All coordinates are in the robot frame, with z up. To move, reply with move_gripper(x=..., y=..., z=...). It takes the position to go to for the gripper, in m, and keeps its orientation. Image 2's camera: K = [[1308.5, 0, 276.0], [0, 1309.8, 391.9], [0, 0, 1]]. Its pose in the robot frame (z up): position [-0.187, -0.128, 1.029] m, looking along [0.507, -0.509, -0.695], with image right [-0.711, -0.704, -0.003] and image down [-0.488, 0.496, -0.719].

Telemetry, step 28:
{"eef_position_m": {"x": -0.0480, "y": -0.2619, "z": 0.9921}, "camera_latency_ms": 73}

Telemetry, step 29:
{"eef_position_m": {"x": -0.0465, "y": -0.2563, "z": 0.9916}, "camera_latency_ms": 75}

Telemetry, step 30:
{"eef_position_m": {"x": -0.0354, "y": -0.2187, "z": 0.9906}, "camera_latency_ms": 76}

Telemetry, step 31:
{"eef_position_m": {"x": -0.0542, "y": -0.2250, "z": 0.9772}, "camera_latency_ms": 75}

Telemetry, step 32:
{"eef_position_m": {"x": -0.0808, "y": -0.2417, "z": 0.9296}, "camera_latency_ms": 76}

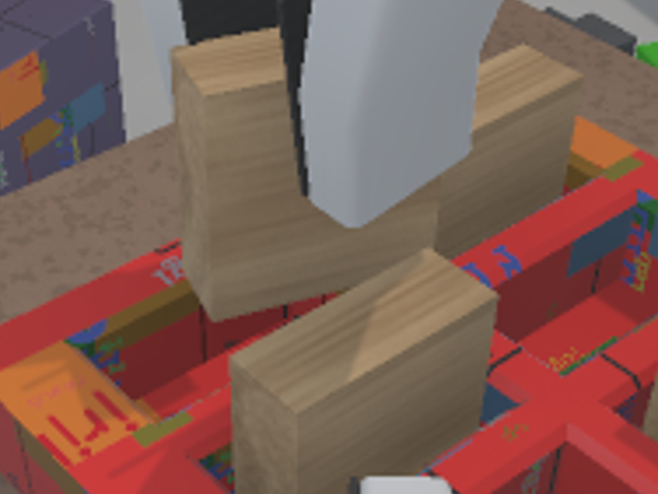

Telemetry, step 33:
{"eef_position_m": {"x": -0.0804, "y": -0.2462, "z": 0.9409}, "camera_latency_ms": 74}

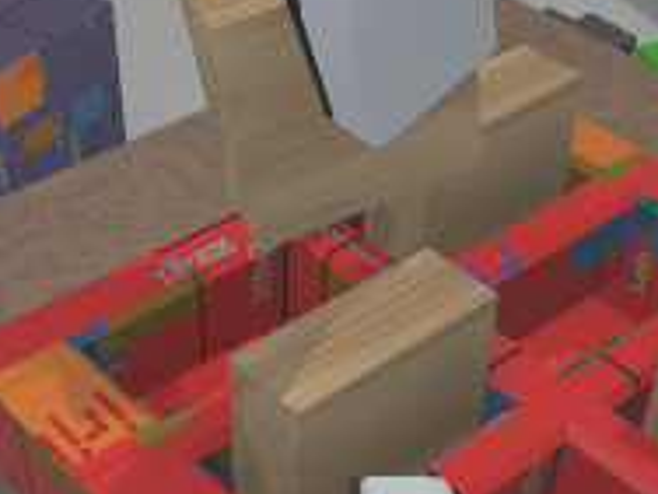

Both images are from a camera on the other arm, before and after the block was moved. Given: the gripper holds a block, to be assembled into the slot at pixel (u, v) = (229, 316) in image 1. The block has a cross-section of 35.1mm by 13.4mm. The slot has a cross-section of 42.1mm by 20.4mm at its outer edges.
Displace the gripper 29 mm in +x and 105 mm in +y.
move_gripper(x=-0.0514, y=-0.1412, z=0.9409)

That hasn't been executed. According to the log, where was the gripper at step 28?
{"x": -0.0480, "y": -0.2619, "z": 0.9921}
